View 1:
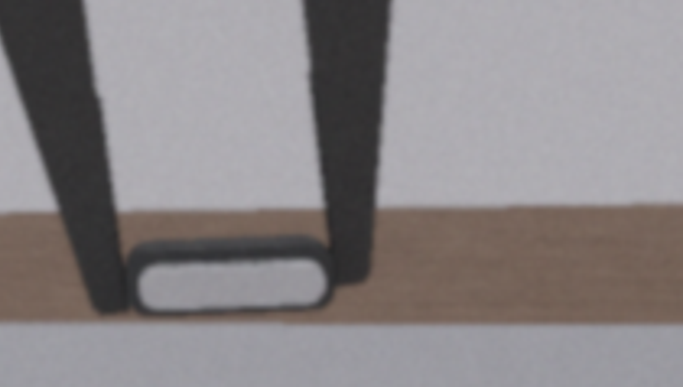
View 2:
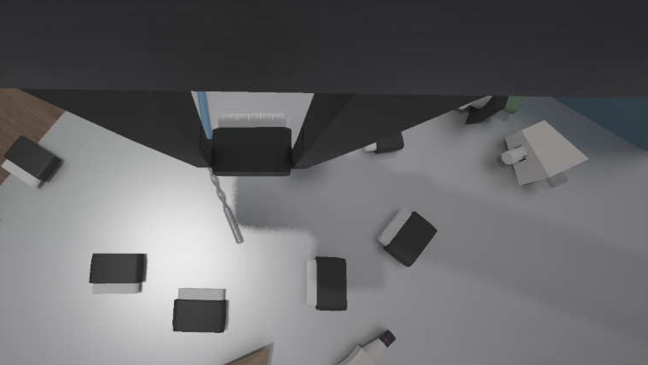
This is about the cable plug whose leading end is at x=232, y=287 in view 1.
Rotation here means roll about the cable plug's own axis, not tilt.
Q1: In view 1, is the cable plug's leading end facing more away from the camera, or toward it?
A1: Toward
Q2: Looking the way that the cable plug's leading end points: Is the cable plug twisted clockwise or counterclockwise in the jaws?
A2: Counterclockwise
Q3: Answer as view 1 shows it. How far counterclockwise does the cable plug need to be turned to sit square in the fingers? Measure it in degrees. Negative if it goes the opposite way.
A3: 5
